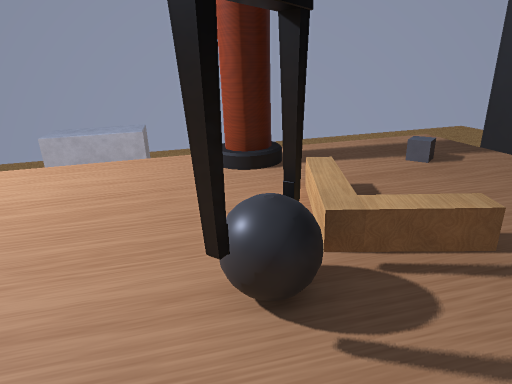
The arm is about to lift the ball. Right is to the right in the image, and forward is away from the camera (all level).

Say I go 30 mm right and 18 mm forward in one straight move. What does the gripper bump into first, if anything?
The ball
